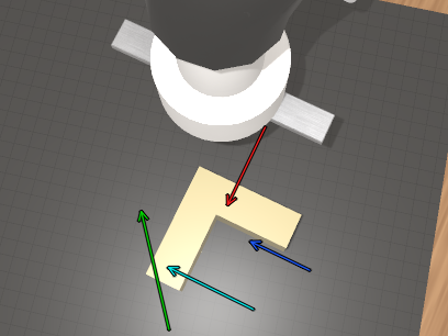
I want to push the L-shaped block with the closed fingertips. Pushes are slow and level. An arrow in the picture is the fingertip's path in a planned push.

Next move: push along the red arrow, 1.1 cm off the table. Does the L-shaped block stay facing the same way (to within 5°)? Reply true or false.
true
